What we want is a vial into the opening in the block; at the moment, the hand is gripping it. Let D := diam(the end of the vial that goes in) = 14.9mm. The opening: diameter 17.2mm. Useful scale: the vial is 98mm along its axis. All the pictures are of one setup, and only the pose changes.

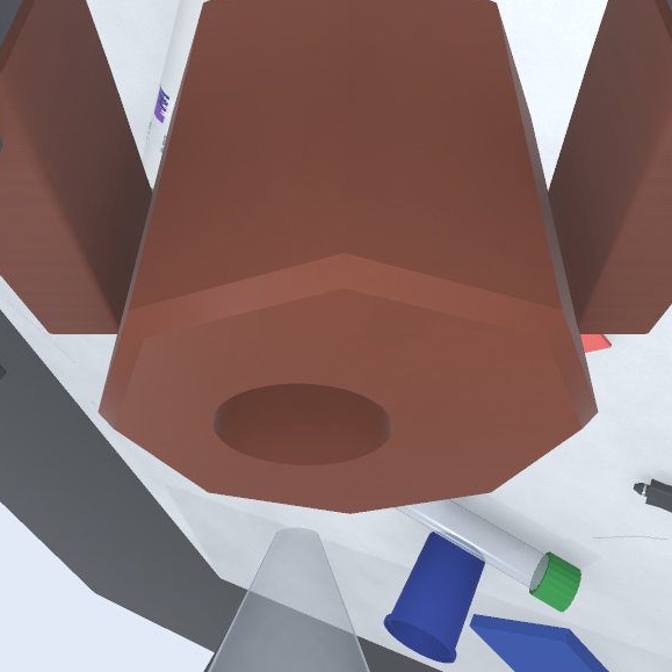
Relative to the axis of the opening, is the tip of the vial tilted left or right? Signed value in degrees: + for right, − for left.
0

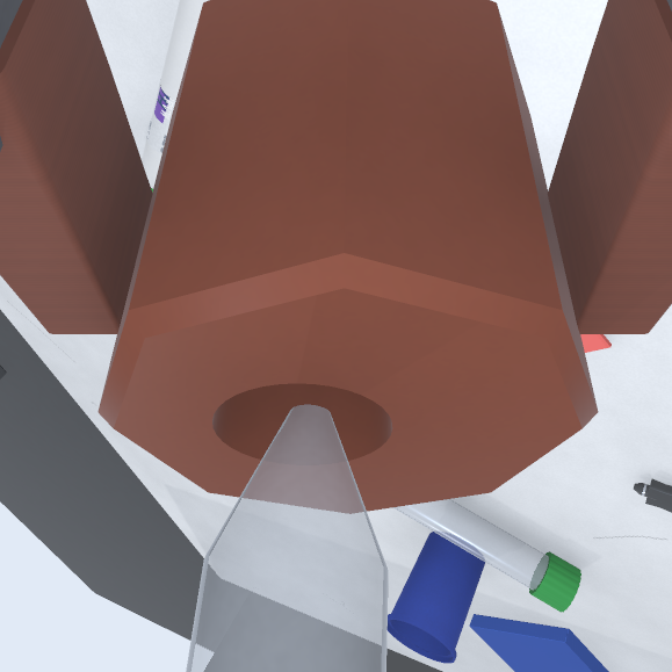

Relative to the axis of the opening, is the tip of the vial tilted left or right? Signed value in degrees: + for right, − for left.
+2

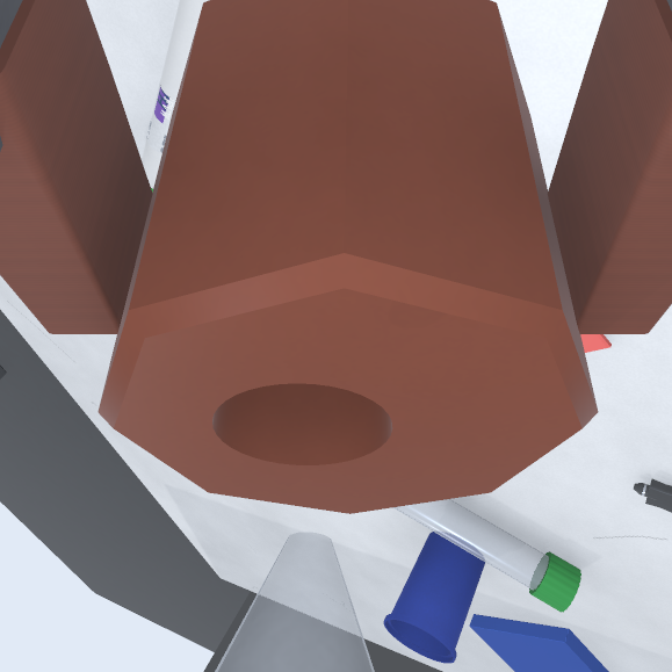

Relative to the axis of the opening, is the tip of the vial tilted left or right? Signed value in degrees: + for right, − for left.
+3

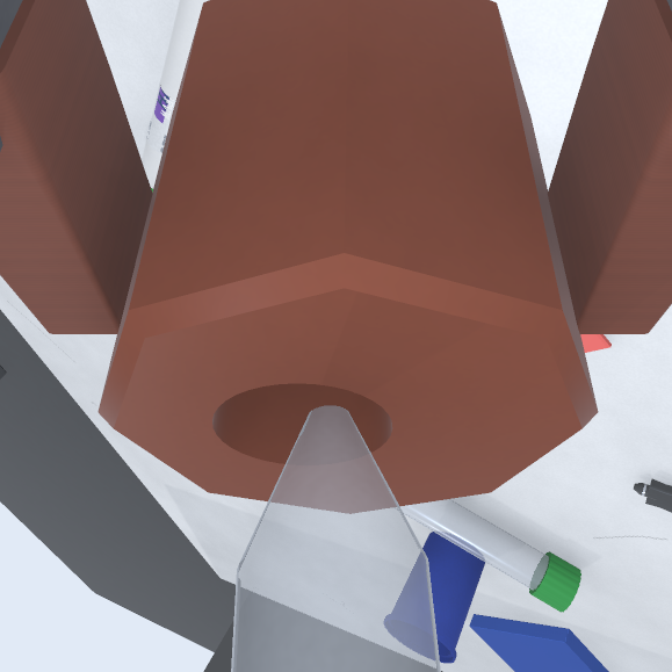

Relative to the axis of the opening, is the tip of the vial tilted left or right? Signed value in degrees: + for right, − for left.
-3

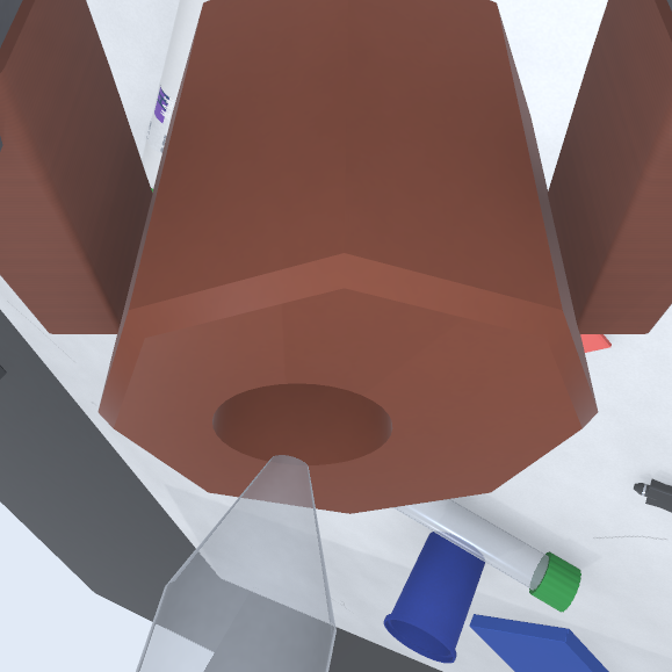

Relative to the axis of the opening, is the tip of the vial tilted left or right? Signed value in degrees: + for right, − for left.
+11

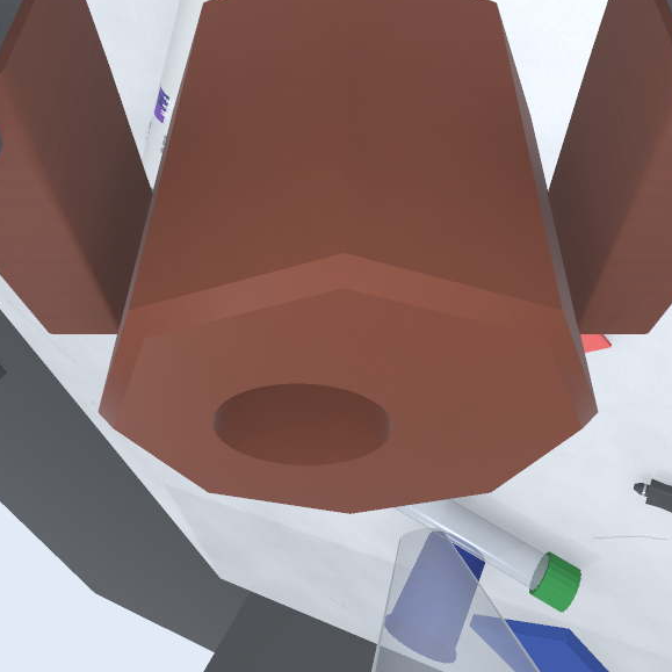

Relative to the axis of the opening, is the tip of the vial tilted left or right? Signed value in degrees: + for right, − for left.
-9

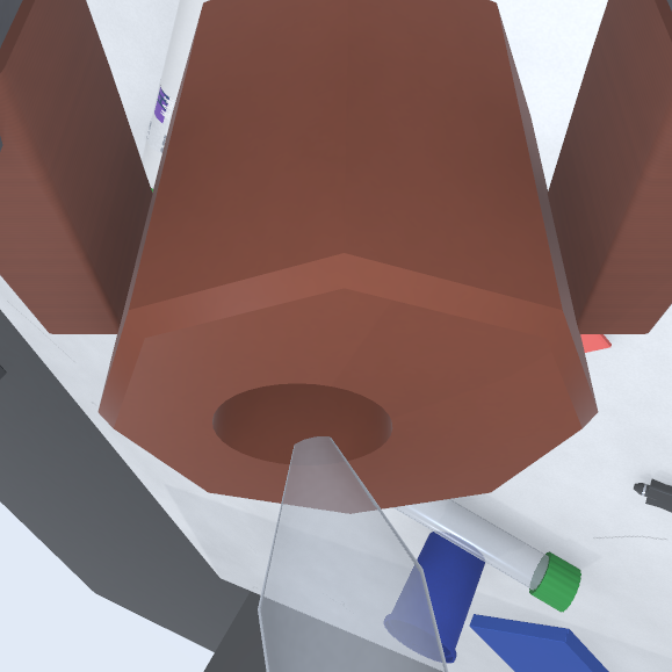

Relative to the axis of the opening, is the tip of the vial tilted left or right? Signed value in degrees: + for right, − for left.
-13

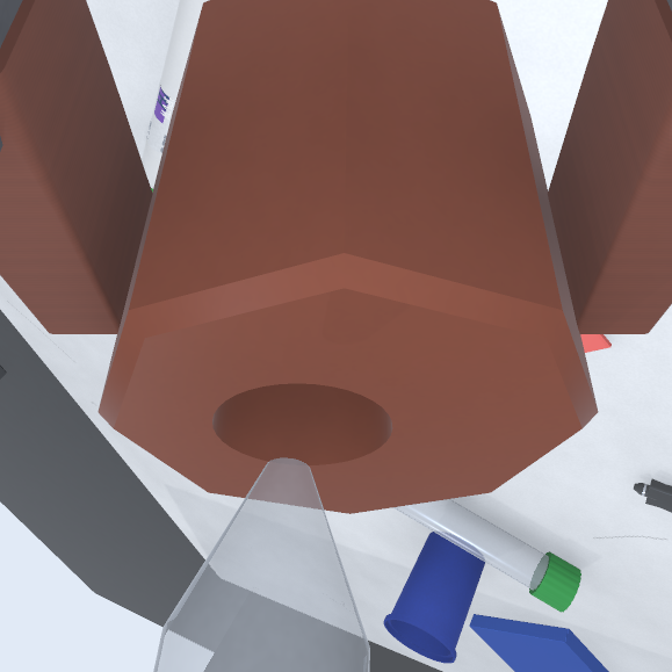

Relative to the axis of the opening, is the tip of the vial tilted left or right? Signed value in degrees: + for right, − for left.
+3
